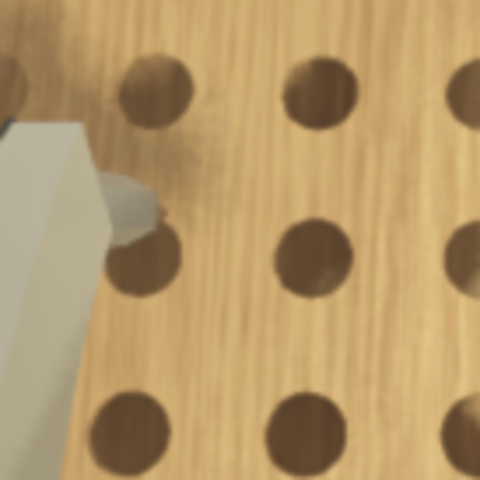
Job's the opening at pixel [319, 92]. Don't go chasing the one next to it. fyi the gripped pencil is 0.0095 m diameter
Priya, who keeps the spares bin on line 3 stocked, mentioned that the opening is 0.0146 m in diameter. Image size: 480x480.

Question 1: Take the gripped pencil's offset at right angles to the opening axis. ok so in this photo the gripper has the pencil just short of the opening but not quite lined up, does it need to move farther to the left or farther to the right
farther to the right
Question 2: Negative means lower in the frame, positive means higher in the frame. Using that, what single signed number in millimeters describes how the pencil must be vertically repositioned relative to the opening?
+26 mm
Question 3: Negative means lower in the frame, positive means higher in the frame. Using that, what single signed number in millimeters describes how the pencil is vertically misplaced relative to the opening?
-26 mm
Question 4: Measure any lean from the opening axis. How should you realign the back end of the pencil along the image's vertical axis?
Tilt it up
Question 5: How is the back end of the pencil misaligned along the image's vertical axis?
Tilted down
